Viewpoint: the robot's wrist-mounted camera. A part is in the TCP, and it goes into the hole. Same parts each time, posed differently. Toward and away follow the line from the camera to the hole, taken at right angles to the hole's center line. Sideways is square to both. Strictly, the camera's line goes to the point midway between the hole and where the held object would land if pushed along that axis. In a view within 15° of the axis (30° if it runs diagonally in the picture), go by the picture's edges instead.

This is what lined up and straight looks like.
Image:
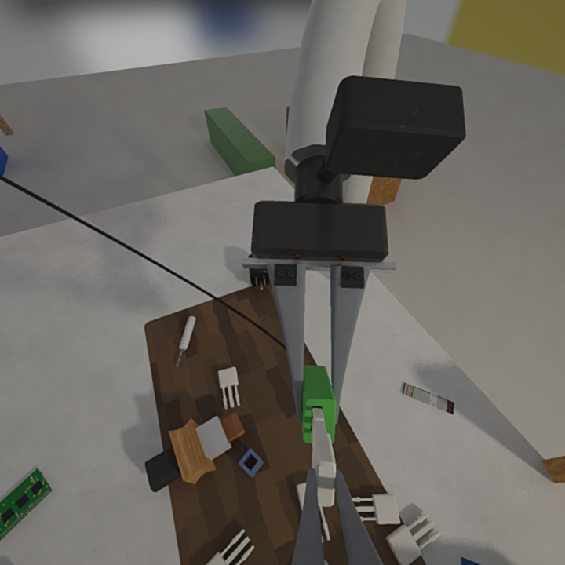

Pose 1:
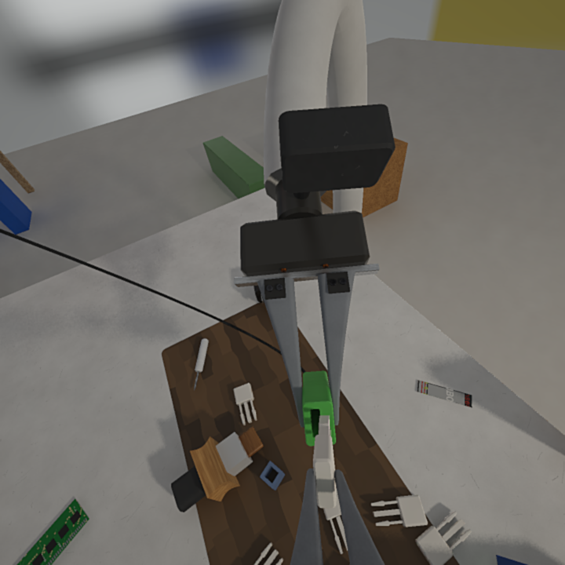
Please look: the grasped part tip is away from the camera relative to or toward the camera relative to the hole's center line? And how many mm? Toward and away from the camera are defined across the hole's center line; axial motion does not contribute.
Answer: toward, 0.8 mm

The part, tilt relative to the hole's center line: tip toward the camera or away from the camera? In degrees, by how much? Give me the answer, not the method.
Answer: away, 5°

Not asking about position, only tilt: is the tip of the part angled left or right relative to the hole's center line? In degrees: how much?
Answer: right, 4°

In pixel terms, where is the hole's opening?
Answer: (316, 423)

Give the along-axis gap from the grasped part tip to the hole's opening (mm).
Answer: 8.2 mm

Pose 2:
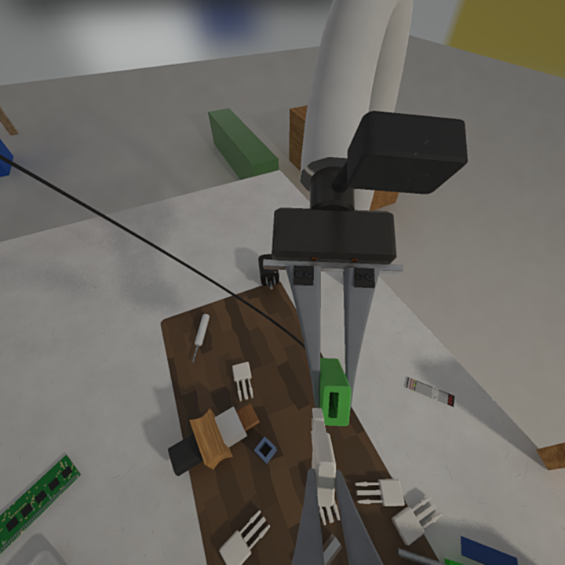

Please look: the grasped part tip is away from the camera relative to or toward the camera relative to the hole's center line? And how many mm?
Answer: toward, 5.7 mm

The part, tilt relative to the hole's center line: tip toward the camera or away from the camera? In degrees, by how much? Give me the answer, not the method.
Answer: 0°

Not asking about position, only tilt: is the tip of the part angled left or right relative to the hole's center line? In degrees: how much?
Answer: 0°

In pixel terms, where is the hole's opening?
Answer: (333, 405)

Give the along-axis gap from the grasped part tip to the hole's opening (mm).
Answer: 22.5 mm

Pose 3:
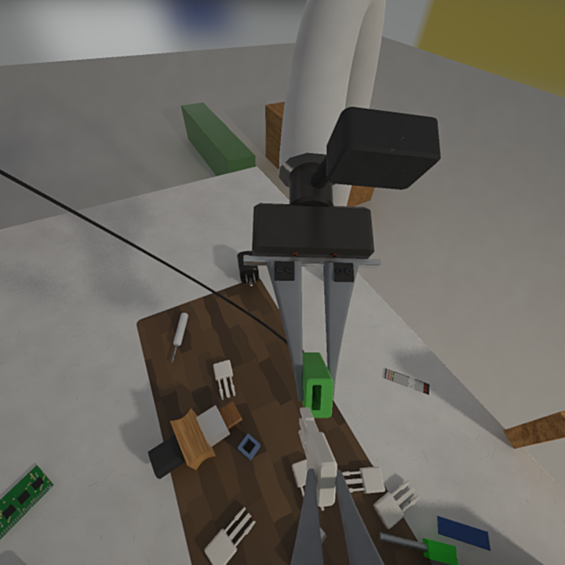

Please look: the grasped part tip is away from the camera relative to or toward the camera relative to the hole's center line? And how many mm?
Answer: toward, 3.4 mm

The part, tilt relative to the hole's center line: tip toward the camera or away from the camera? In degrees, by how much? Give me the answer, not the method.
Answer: toward, 2°

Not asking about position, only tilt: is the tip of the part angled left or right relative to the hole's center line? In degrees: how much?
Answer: left, 6°

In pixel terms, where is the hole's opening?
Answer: (316, 397)

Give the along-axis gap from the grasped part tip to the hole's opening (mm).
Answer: 25.9 mm

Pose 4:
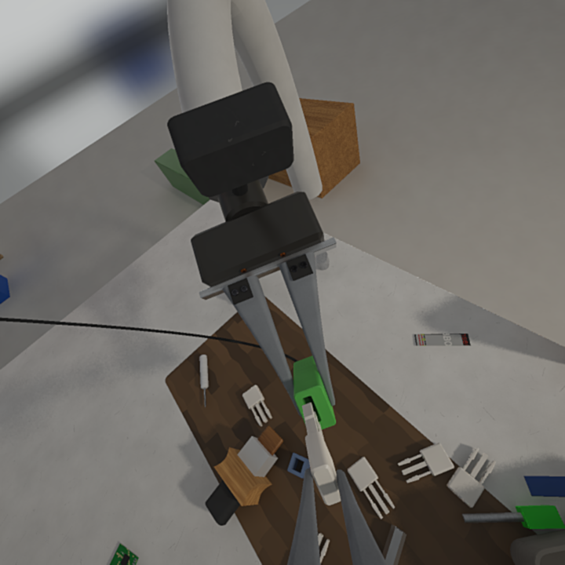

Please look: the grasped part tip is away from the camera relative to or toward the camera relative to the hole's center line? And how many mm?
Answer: toward, 2.8 mm

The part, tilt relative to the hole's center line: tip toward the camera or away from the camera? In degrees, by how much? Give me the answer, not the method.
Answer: toward, 6°

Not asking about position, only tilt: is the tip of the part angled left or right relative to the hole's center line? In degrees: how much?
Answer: left, 4°

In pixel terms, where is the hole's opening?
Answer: (311, 409)

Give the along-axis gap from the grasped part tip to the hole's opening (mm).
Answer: 9.7 mm

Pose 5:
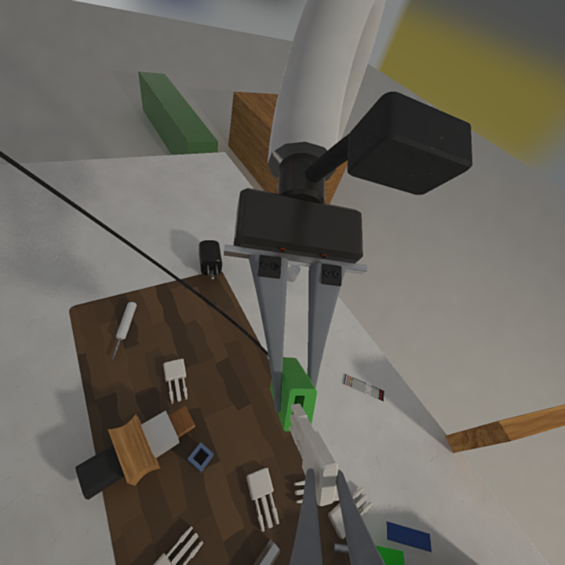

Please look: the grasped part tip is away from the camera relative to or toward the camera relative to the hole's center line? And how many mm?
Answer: toward, 3.6 mm

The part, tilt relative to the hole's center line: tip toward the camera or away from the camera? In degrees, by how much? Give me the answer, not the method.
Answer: toward, 6°

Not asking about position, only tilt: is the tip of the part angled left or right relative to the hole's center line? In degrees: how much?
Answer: left, 3°

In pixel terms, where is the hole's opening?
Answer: (297, 409)

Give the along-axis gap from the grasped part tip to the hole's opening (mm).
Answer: 9.1 mm

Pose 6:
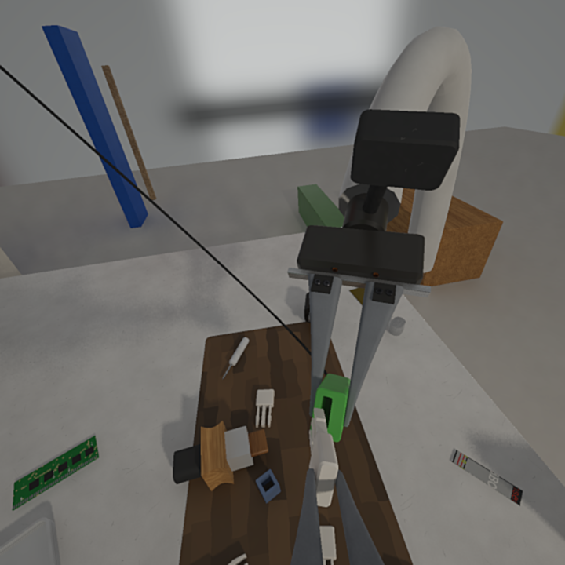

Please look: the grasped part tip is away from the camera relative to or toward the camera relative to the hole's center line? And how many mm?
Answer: away, 5.5 mm

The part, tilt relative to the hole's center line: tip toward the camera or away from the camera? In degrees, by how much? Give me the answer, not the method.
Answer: toward, 8°

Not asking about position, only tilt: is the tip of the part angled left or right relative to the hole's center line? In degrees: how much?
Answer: left, 19°

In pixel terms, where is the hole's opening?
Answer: (325, 412)

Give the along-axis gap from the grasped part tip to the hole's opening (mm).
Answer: 6.0 mm
